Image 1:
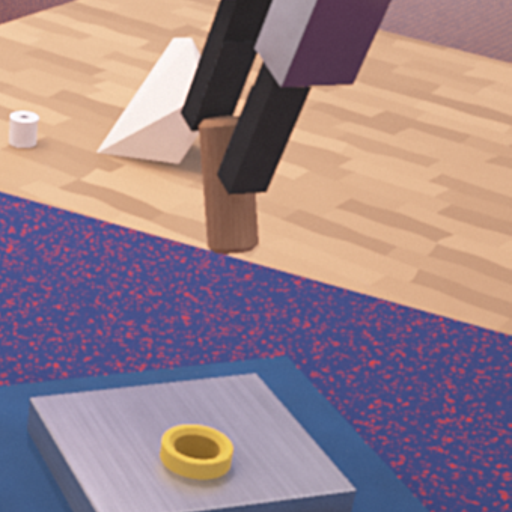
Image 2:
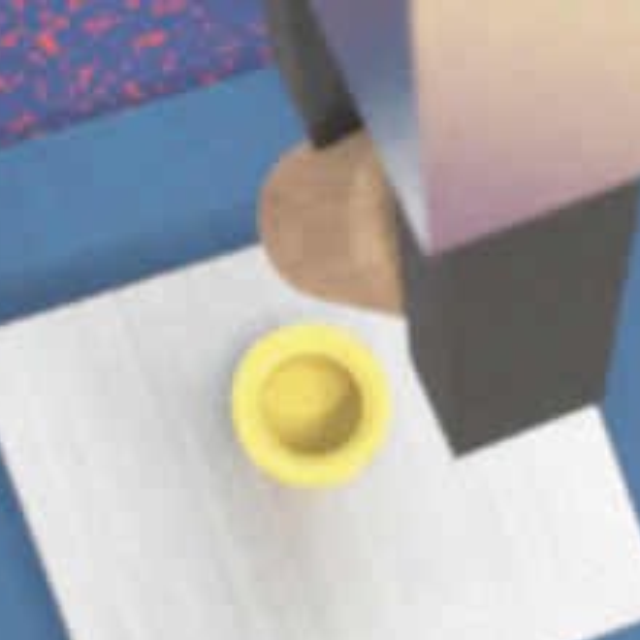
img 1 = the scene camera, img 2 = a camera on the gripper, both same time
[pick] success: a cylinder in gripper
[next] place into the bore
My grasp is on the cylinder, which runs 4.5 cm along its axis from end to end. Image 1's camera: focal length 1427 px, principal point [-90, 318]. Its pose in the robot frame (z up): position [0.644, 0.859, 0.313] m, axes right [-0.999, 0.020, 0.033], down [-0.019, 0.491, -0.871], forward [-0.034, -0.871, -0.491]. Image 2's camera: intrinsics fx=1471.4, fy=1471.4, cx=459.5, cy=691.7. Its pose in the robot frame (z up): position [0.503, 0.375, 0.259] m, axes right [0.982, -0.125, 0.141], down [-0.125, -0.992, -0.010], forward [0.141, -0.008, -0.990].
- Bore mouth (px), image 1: [197, 443]
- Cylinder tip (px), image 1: [233, 250]
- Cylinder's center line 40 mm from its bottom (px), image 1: [225, 133]
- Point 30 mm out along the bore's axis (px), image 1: [208, 374]
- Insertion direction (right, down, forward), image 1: [-0.03, 0.87, 0.49]
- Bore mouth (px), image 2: [312, 402]
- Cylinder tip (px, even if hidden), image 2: [332, 220]
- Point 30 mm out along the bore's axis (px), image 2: [321, 359]
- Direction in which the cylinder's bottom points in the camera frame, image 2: [-0.31, -0.29, 0.91]
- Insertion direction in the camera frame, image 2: [-0.14, 0.01, 0.99]
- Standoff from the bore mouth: 81.6 mm
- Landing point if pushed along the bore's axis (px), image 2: [304, 383]
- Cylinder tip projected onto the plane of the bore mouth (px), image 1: [201, 448]
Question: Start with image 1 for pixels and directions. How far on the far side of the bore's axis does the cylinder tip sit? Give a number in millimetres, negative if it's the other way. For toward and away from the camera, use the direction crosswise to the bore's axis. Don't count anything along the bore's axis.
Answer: -2.9
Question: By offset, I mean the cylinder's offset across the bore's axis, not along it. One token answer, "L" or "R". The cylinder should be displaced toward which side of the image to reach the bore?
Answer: L
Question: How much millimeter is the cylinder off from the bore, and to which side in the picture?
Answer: 1.7 mm to the right
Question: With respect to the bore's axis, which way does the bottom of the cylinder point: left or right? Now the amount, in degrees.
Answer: Right, 13°
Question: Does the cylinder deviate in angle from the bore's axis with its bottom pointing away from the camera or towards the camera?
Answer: Towards
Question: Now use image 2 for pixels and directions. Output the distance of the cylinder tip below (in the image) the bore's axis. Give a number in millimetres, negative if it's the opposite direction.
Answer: -3.1
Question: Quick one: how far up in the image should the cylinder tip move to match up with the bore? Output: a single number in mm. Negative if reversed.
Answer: -3.1
